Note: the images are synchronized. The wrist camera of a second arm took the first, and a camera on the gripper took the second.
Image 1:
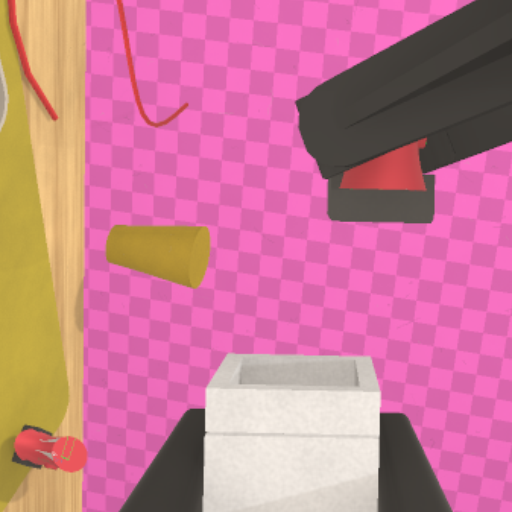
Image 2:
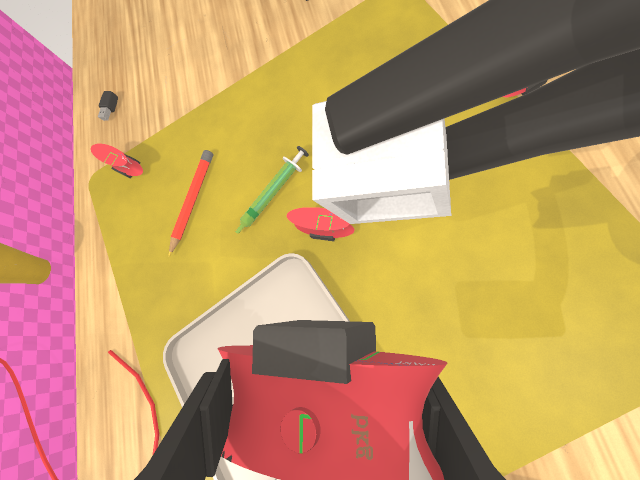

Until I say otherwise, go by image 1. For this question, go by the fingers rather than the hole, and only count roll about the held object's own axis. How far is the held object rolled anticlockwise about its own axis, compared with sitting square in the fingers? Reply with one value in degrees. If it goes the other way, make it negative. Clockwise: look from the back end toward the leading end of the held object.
+24.0
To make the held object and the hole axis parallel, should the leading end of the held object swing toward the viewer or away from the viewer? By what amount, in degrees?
0.0°
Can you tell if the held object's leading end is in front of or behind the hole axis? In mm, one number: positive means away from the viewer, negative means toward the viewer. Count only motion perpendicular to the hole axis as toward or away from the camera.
+12.9
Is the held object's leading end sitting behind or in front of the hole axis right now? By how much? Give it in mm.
12.9 mm behind
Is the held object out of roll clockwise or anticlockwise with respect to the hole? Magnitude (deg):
1.7° anticlockwise
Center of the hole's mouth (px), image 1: (296, 370)
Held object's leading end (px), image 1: (377, 220)
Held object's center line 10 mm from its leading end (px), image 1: (378, 170)
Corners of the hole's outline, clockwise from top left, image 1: (242, 357), (355, 359), (359, 386), (228, 383)
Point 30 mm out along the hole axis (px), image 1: (300, 206)
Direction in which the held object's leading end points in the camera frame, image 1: [-0.03, 1.00, 0.00]
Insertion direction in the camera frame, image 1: [-0.03, 1.00, 0.00]
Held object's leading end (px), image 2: (318, 323)
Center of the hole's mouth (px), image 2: (388, 208)
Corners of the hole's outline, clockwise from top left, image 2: (330, 202), (430, 191), (437, 214), (357, 221)
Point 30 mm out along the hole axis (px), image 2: (392, 332)
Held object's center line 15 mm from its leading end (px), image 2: (318, 398)
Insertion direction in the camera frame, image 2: [0.00, -0.99, 0.16]
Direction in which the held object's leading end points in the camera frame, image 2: [0.00, -0.99, 0.16]
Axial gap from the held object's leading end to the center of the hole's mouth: 27.4 mm
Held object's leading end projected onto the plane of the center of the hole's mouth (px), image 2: (318, 198)
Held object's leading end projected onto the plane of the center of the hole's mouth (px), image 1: (373, 358)
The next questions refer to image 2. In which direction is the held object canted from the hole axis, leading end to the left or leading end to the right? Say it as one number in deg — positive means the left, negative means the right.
0.0
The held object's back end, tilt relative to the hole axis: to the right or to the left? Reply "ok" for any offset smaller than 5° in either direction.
ok
